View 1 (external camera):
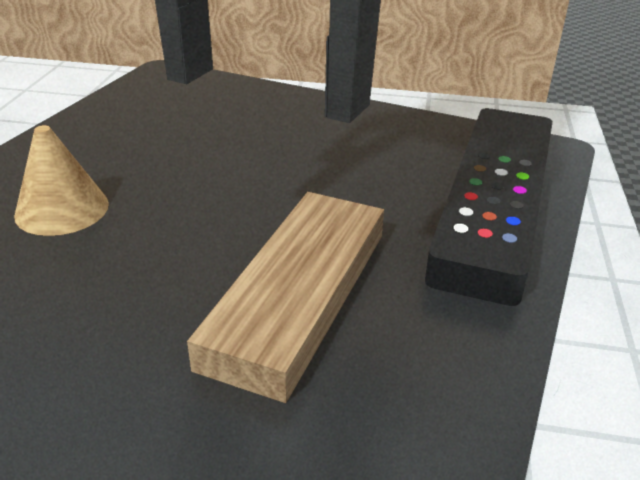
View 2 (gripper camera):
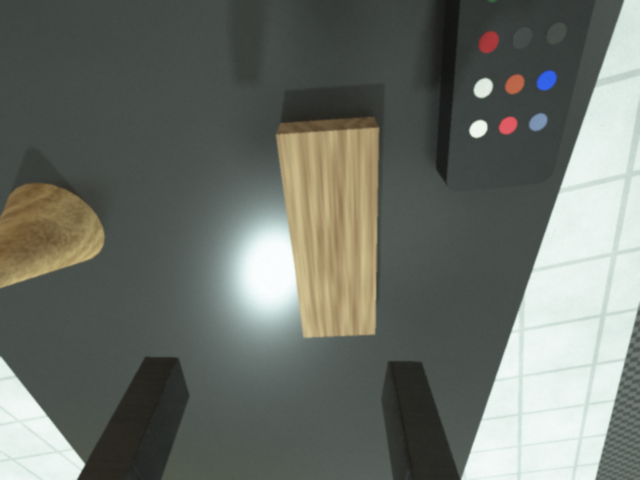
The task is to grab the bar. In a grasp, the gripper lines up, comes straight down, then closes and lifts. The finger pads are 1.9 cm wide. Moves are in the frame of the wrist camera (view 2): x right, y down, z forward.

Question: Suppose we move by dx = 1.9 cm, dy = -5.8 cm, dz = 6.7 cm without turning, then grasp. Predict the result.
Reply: It's held firmly, and lifts cleanly.
